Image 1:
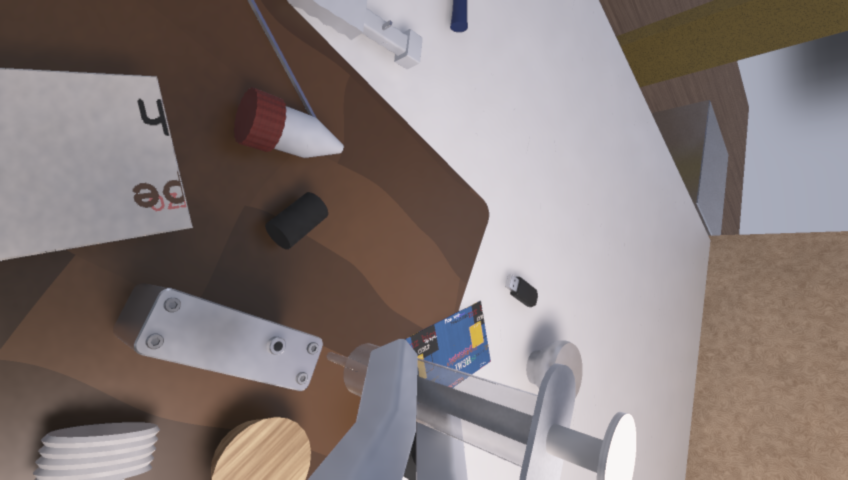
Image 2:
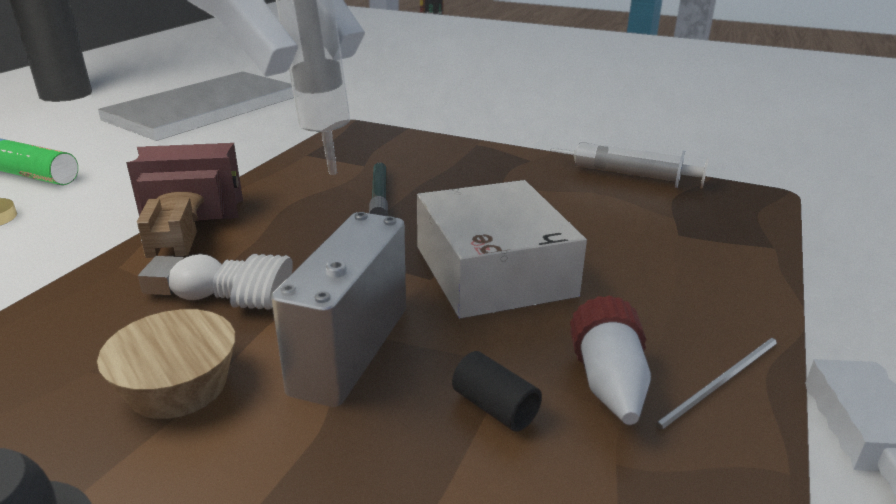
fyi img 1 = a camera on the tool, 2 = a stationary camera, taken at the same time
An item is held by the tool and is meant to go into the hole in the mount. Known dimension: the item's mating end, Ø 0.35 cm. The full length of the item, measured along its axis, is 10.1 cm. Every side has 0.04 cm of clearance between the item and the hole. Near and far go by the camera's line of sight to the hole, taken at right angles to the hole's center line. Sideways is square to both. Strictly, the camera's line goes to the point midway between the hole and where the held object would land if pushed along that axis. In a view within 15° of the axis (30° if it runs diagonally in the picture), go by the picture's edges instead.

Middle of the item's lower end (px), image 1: (329, 356)
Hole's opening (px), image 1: (278, 346)
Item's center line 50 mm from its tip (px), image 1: (433, 394)
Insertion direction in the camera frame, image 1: [-0.70, 0.03, 0.72]
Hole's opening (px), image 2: (336, 265)
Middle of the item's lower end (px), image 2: (333, 172)
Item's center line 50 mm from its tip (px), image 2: (309, 25)
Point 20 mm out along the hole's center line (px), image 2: (332, 217)
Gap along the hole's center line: 38 mm
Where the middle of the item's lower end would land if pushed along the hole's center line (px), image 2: (340, 267)
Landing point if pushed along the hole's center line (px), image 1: (282, 341)
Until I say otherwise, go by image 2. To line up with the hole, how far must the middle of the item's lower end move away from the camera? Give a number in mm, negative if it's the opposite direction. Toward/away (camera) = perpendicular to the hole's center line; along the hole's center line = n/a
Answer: 2
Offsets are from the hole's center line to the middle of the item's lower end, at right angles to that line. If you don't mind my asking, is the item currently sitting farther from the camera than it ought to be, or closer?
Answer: closer
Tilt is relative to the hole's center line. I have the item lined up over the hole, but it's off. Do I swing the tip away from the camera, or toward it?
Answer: Toward the camera.
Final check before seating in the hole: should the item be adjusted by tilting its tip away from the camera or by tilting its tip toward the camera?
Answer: It should be adjusted by tilting its tip 4° toward the camera.
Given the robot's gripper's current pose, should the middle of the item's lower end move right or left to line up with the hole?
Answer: Left
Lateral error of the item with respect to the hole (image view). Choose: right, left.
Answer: Right
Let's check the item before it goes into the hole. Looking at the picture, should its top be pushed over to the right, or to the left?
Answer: Right
